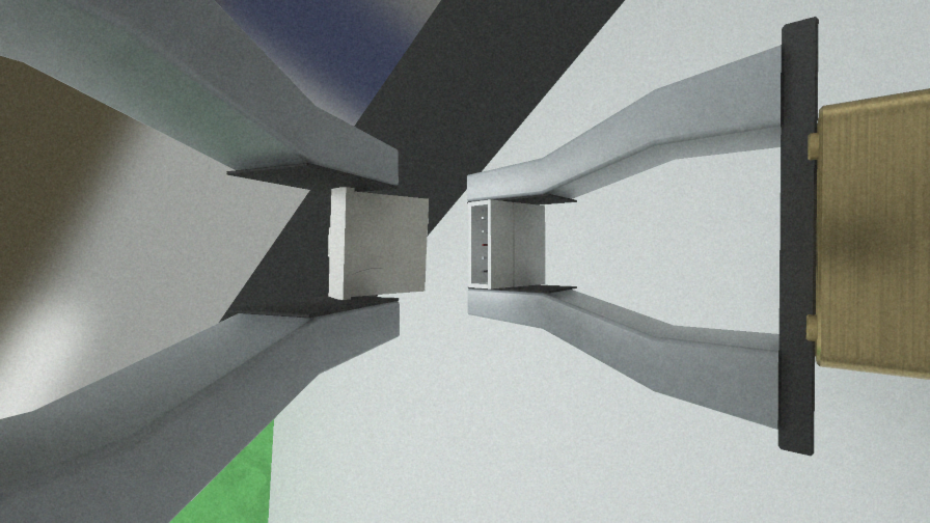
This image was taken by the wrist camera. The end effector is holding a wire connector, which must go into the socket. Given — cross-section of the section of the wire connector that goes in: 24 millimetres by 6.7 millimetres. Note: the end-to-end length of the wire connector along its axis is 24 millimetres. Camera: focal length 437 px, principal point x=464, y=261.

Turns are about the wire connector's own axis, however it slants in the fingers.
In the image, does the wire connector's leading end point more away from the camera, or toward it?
away

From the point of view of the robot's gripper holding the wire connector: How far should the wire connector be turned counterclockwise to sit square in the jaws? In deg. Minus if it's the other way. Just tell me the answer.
+4.7

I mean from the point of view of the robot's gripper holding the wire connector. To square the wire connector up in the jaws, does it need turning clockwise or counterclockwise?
counterclockwise
